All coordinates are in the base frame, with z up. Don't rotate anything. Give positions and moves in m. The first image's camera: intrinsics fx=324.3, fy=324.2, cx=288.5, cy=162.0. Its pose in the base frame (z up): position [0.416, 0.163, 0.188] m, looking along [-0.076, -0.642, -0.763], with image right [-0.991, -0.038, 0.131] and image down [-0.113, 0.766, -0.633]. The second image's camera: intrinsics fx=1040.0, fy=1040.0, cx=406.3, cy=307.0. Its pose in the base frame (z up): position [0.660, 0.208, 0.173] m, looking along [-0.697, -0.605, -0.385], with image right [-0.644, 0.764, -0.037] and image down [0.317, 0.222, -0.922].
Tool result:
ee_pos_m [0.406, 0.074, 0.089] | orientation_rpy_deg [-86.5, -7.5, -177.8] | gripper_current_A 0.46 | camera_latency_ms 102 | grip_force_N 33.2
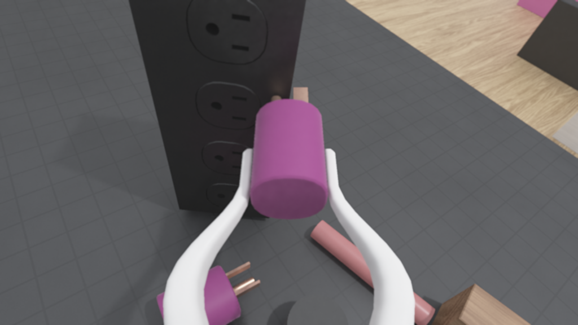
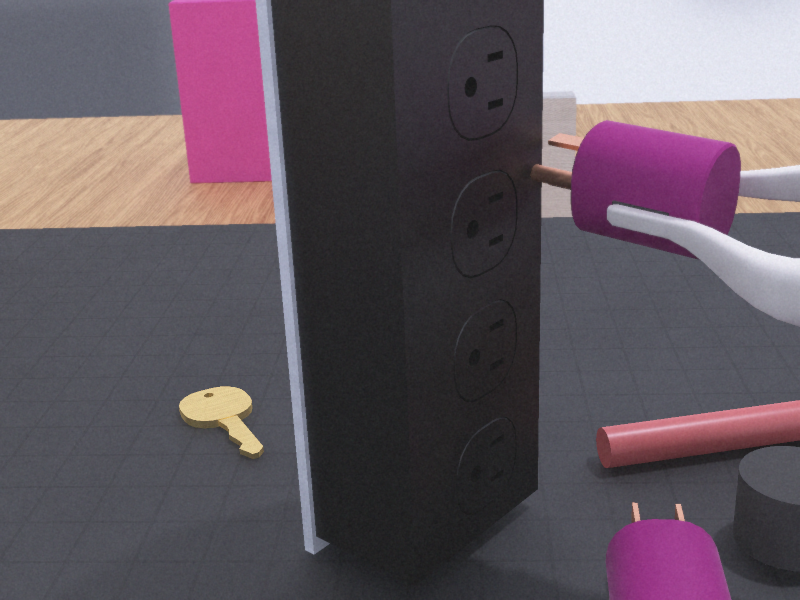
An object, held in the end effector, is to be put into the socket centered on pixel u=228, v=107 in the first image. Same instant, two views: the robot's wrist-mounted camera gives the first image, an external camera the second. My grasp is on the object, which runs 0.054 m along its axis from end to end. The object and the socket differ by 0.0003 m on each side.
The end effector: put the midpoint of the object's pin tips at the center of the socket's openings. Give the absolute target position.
[0.434, 0.073, 0.078]
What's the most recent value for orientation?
[-86.5, -7.5, -177.8]
